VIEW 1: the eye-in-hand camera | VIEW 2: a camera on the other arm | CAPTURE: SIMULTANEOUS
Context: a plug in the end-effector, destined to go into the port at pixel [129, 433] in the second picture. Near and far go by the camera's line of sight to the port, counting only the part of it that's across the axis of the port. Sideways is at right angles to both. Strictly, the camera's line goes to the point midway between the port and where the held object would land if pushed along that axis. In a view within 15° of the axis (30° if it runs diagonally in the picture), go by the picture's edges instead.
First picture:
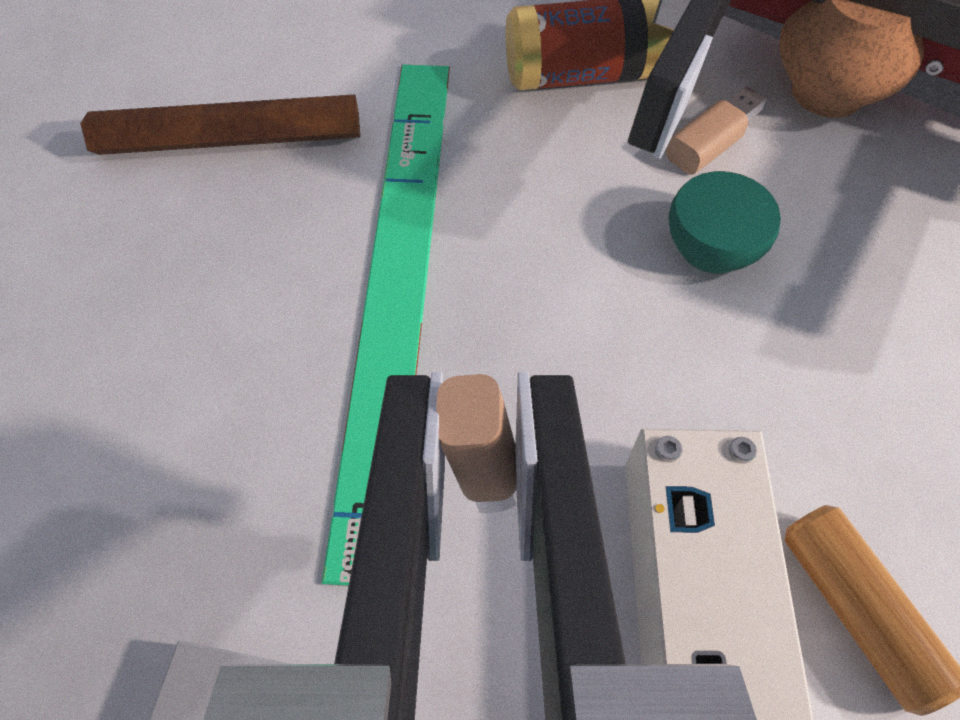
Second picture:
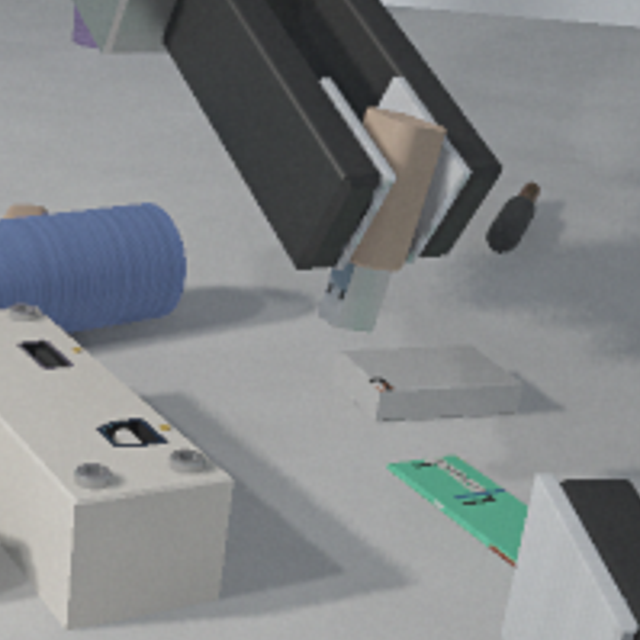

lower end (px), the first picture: (498, 493)
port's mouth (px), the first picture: (690, 509)
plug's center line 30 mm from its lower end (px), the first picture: (474, 426)
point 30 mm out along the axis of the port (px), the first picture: (728, 455)
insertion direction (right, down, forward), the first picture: [0.00, 0.50, 0.87]
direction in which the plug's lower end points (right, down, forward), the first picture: [0.15, 0.52, 0.84]
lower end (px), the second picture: (342, 323)
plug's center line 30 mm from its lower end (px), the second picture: (394, 156)
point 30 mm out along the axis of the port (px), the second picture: (144, 261)
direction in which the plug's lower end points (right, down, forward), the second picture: [-0.21, 0.89, 0.40]
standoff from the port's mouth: 14.5 mm
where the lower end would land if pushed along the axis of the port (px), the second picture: (331, 398)
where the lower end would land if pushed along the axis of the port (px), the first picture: (496, 516)
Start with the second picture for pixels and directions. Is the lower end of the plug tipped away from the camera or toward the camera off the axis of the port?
toward
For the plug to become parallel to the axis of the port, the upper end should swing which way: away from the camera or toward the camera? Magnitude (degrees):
toward, 4 degrees
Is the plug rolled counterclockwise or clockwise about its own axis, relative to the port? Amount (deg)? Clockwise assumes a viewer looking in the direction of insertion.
counterclockwise, 1 degree
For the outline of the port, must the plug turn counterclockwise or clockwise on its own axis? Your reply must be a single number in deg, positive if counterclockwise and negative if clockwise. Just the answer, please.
-1
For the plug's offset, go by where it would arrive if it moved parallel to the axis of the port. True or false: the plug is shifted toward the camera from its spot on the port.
False
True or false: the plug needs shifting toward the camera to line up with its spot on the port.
True
